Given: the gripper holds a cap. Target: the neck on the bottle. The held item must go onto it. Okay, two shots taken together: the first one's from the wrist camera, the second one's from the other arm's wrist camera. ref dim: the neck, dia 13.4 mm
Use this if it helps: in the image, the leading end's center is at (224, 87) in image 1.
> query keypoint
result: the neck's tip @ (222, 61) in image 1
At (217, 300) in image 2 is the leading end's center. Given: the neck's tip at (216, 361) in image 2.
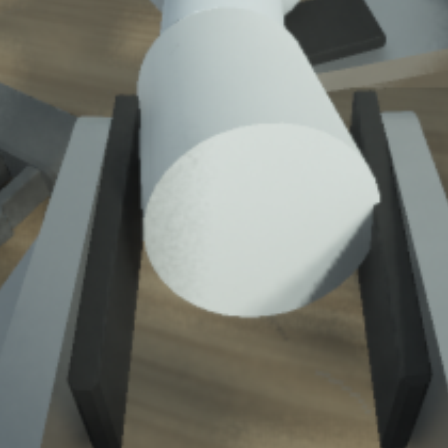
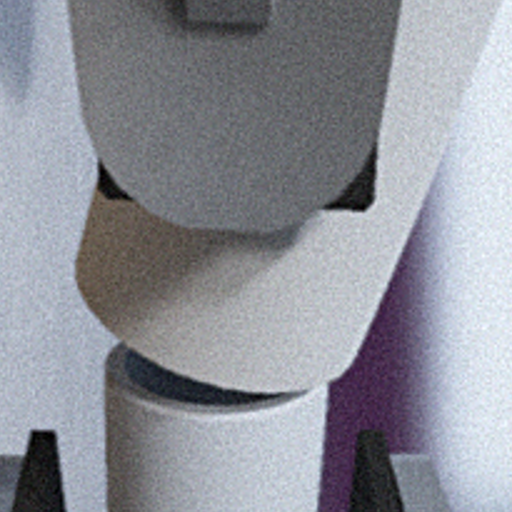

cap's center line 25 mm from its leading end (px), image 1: (263, 225)
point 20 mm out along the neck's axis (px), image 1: (218, 207)
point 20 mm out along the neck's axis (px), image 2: (226, 23)
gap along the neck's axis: 4.1 mm
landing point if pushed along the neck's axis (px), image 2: (215, 363)
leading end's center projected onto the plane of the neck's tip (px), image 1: (224, 61)
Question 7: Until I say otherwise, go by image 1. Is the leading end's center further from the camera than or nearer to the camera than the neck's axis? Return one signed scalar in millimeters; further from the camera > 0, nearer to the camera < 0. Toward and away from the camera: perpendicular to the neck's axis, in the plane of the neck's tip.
0.0
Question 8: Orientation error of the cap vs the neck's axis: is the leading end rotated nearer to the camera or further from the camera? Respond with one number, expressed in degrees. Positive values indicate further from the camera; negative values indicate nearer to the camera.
16.4
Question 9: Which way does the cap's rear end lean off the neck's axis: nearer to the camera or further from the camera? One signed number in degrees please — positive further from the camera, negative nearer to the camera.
-16.4
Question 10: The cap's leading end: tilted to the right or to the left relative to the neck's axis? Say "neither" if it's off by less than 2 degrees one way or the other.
left
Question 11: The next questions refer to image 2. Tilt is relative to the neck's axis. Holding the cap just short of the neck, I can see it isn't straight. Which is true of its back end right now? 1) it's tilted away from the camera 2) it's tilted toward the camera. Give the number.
2
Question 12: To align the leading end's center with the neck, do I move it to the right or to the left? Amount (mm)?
0.0 mm
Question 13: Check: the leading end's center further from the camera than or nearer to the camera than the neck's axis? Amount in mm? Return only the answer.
nearer, 0.3 mm
